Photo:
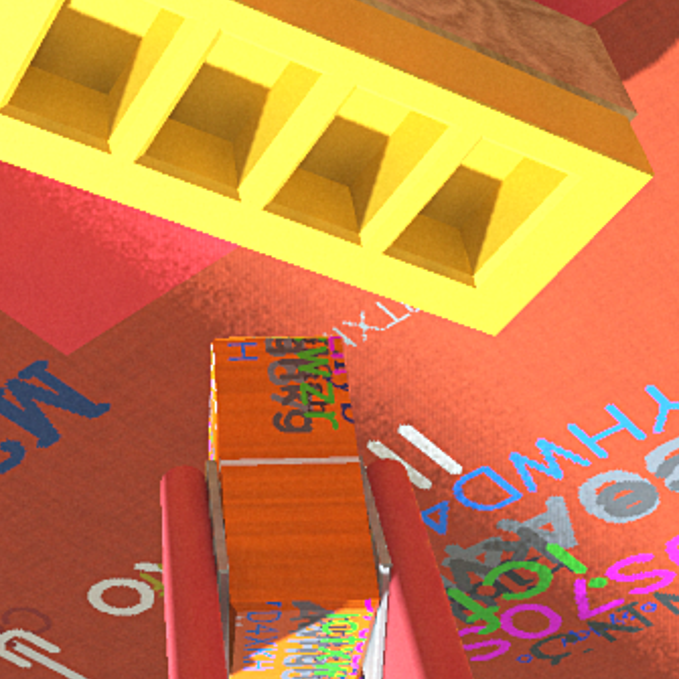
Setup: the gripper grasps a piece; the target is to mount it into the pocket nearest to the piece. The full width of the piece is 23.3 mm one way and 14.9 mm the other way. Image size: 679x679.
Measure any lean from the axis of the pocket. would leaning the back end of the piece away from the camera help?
no

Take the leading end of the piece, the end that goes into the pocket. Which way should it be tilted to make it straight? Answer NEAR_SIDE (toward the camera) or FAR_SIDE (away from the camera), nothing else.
FAR_SIDE

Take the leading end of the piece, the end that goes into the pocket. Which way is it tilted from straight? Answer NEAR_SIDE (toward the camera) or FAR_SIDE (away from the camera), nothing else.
NEAR_SIDE

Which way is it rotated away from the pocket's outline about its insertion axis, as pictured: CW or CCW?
CCW

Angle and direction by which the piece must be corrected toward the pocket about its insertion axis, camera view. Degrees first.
28° clockwise

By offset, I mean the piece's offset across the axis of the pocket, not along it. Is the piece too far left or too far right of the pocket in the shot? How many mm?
Right, 0.7 mm

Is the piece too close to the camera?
No.

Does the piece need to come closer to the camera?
Yes.

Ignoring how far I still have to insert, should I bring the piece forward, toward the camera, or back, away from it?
I should bring it forward.
